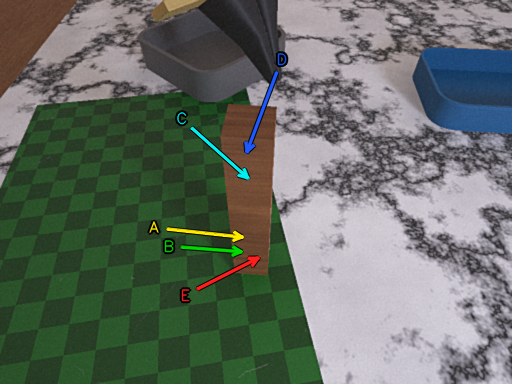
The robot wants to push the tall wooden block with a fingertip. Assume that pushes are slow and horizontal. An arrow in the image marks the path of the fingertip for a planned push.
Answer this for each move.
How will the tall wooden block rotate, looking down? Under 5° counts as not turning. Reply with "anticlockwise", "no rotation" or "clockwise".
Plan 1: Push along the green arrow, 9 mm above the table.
no rotation
